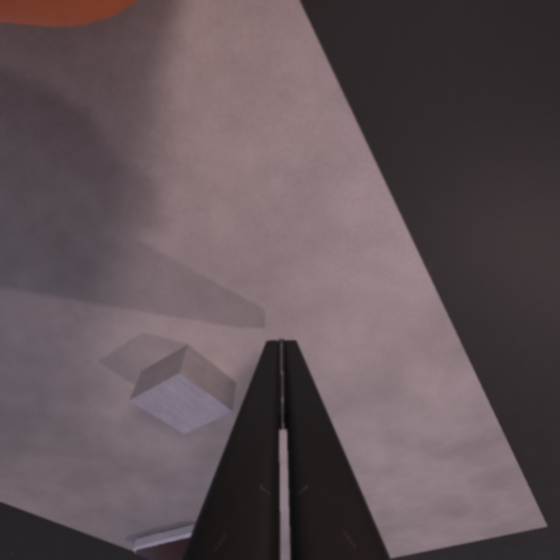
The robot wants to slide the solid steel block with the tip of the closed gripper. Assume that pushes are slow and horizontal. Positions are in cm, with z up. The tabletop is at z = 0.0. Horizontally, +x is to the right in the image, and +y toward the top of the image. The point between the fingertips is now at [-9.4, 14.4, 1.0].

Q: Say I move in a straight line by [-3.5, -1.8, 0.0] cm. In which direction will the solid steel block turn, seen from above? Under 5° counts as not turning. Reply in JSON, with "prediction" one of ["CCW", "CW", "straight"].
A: {"prediction": "CCW"}

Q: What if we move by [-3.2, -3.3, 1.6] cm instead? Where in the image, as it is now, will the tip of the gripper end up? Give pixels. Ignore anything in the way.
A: [199, 436]

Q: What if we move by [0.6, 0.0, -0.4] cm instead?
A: [297, 338]

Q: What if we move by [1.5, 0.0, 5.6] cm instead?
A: [348, 523]
